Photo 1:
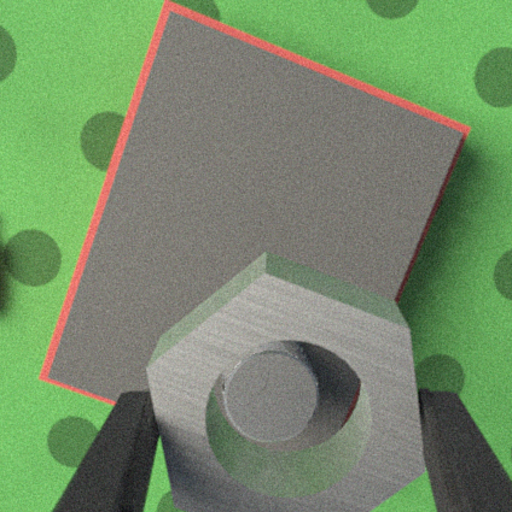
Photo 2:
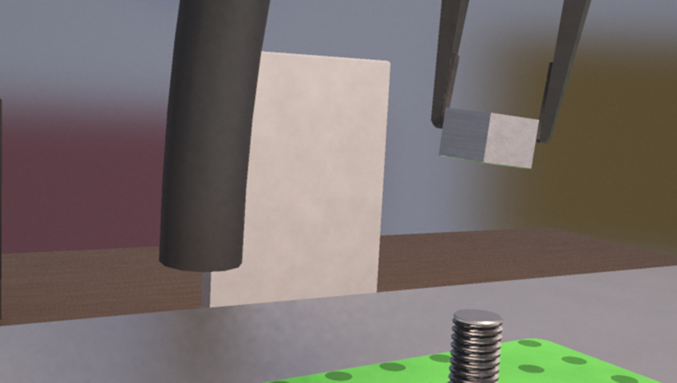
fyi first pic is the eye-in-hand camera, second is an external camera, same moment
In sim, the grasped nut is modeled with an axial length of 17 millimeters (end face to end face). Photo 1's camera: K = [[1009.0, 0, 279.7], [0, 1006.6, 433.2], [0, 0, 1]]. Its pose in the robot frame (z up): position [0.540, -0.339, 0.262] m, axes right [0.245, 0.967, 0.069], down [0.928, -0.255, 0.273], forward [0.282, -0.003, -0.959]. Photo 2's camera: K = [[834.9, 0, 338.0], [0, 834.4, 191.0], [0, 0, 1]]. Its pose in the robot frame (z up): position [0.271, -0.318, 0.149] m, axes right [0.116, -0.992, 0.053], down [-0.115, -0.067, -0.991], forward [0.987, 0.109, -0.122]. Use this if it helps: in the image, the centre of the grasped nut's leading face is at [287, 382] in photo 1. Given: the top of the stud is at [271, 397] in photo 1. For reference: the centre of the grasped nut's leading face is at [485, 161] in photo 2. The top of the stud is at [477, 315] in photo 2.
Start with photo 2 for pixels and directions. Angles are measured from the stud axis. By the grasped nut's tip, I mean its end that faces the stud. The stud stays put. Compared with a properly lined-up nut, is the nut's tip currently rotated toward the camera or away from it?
The tip is rotated 2° toward the camera.

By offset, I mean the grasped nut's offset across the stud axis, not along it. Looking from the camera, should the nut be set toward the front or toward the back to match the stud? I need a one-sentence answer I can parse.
It should be set toward the back.

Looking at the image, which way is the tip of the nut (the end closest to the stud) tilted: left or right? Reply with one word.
left
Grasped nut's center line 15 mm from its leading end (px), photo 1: [288, 415]
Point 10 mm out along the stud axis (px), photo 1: [274, 410]
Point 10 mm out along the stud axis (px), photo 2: [479, 290]
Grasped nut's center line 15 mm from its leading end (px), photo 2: [491, 119]
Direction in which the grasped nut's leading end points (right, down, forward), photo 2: [-0.14, 0.99, 0.09]
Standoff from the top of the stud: 0.0610 m
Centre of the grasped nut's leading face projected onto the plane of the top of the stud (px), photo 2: [472, 326]
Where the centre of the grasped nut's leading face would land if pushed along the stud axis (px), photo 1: [263, 313]
